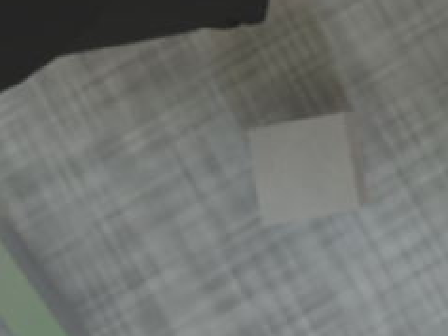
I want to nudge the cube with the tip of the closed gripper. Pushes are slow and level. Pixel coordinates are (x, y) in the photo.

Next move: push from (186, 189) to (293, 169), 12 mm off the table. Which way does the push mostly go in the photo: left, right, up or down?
right

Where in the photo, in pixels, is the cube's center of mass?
(311, 166)

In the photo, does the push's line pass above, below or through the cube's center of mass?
Through it

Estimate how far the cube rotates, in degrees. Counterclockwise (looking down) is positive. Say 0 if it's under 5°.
0
